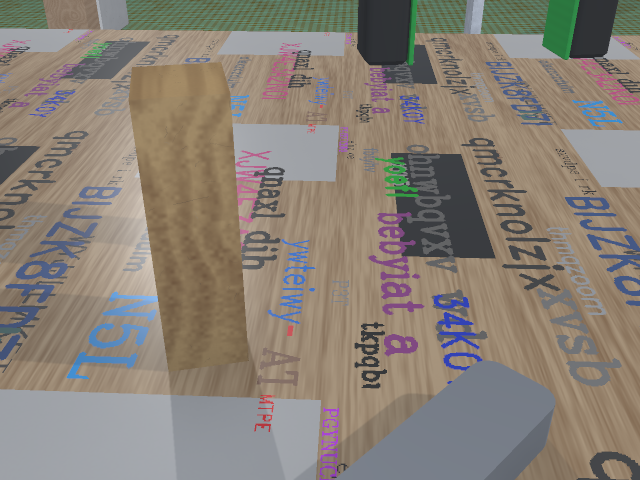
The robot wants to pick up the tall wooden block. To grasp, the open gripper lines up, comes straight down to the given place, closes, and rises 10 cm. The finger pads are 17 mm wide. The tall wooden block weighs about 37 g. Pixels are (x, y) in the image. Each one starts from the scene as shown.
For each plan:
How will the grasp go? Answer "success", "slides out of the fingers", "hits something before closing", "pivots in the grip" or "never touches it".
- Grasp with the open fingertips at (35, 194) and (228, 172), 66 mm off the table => hits something before closing
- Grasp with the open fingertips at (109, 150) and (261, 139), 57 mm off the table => never touches it
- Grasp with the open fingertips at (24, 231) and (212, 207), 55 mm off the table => hits something before closing
